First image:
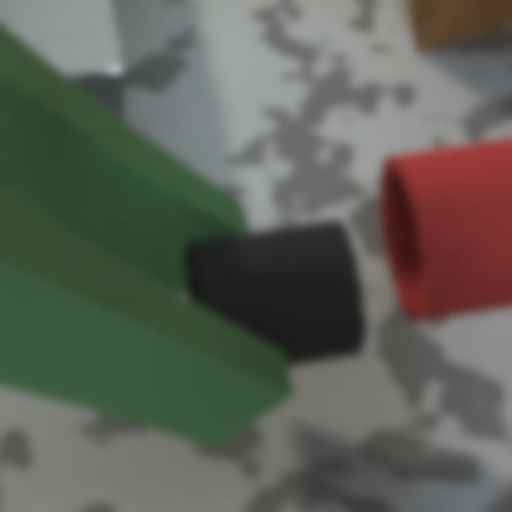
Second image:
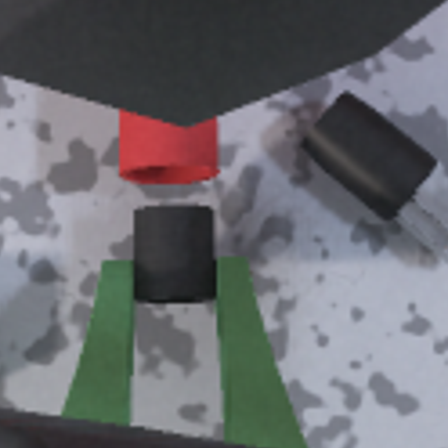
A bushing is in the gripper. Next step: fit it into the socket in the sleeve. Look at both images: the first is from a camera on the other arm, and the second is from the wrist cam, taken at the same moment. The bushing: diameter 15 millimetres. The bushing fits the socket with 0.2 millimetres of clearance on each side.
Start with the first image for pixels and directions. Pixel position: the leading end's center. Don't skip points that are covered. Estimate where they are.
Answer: (348, 286)

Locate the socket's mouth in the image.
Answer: (401, 239)

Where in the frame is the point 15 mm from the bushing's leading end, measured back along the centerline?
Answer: (212, 308)

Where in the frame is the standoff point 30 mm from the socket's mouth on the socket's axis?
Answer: (123, 283)

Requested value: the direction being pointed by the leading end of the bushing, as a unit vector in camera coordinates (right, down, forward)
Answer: [0.97, -0.14, 0.17]

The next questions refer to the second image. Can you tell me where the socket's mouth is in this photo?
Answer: (169, 174)

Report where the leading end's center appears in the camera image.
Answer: (173, 211)

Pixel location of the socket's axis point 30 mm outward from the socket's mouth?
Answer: (172, 340)

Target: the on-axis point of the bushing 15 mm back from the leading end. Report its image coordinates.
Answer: (175, 291)

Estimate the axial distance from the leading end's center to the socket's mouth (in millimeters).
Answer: 5.7 mm

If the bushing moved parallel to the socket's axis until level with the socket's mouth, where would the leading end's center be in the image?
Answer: (173, 181)

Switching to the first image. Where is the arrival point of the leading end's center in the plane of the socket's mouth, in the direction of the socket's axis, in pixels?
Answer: (398, 278)

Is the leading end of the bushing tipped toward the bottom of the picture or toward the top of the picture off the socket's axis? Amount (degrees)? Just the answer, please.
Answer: 0°

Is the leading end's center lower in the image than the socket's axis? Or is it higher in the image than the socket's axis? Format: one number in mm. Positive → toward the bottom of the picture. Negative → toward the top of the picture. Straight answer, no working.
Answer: 4.1

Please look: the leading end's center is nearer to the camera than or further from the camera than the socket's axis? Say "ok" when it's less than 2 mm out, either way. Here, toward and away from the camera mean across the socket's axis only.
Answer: Further

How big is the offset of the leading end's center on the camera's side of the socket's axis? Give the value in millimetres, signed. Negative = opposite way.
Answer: -4.5

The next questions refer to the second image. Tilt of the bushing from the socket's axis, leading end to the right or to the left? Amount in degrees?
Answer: 0°

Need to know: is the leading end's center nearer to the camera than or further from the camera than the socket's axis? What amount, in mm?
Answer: Further, 6.1 mm

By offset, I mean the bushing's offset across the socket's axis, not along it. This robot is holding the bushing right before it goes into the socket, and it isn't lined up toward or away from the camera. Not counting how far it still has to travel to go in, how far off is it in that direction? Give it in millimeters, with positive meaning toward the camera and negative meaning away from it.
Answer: -6.1 mm
